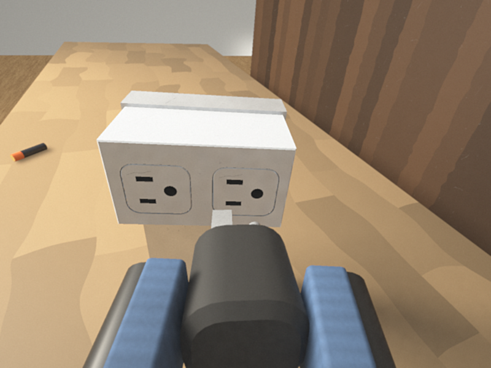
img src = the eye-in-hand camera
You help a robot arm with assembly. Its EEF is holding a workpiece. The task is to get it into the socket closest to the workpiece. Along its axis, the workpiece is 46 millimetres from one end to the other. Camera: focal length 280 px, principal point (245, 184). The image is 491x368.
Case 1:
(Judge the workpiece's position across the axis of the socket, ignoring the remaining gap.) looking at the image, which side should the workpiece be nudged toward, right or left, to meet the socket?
right

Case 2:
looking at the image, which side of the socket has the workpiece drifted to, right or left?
left

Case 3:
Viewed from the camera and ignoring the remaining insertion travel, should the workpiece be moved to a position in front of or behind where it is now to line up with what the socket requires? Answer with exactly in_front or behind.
behind

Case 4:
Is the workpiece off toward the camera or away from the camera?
toward the camera

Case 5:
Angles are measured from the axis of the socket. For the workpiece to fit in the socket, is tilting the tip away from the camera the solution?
No

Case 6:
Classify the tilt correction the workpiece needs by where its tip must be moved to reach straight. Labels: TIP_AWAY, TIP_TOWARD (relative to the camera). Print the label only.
TIP_TOWARD
